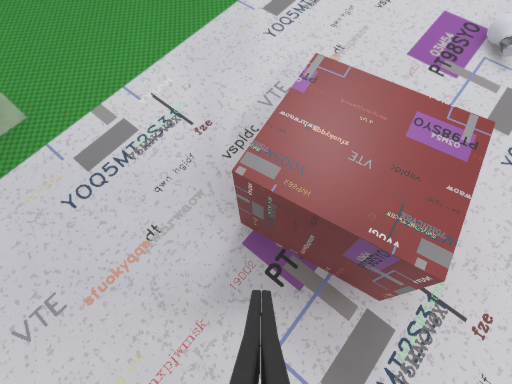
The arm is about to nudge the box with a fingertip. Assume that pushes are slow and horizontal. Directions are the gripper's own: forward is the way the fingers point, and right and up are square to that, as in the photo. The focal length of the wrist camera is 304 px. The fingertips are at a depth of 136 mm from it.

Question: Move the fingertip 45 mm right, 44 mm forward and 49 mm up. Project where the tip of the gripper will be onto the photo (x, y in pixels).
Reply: [346, 180]

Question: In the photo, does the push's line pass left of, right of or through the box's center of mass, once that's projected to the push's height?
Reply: Through it

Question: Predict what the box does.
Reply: It slides along with almost no turn.

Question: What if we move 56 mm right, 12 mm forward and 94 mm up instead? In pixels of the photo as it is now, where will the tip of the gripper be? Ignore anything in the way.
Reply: [406, 89]

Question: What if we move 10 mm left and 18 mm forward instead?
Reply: [240, 286]

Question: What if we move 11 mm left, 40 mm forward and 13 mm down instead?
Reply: [242, 283]

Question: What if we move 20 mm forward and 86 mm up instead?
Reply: [264, 110]
